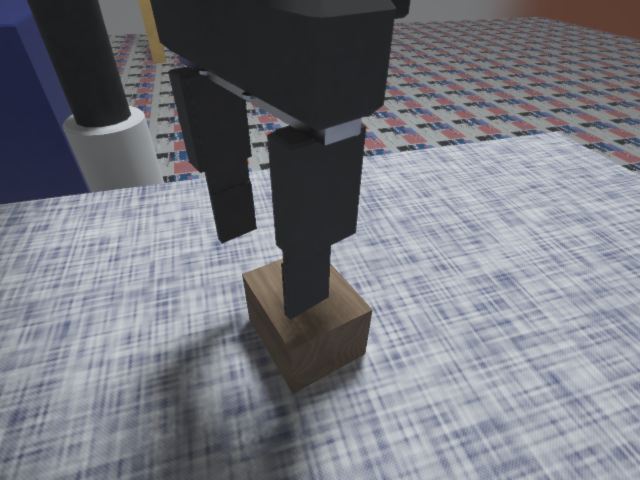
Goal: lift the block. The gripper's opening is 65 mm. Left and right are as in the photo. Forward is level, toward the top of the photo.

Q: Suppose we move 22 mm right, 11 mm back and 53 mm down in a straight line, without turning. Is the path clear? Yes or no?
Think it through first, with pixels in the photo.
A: Path of the gripper's tip: (269, 266) to (309, 343)
Height above the table: 56 mm to 3 mm
After 18 mm, a finger hits the block at (335, 318).
Answer: No
